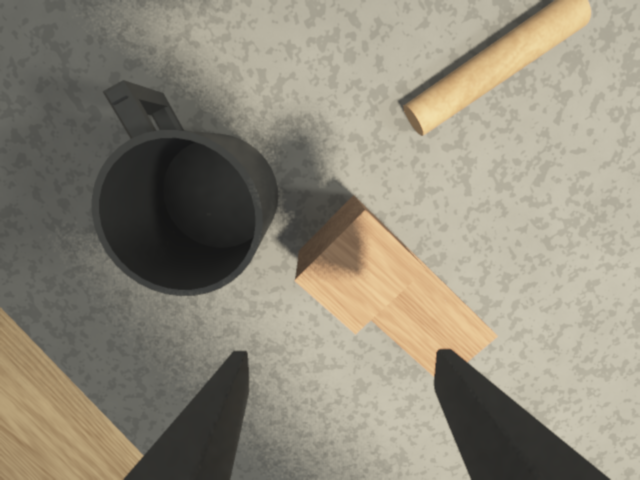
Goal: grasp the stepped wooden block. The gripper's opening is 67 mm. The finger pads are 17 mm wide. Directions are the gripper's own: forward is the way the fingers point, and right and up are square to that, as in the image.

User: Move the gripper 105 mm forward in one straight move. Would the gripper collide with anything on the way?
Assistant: Yes

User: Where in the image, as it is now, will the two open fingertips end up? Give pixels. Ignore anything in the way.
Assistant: [276, 271] and [382, 270]

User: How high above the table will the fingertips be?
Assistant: 40 mm

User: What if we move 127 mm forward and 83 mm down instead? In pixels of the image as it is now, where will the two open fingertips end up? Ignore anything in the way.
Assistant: [282, 365] and [372, 365]

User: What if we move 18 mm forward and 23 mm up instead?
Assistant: [253, 290] and [424, 289]
